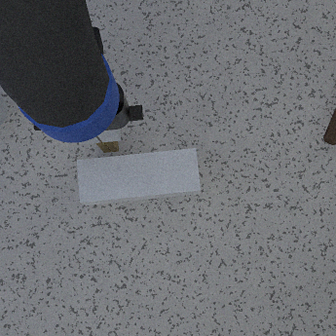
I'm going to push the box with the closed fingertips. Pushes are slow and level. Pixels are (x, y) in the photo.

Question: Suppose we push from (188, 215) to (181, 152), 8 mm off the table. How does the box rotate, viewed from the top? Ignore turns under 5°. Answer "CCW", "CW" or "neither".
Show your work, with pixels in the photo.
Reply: In the photo, it goes mostly up.
The center of mass is at (139, 177).
The push's line passes right of the center of mass.
Pushing up, right of the center of mass, turns it counterclockwise.
Answer: CCW
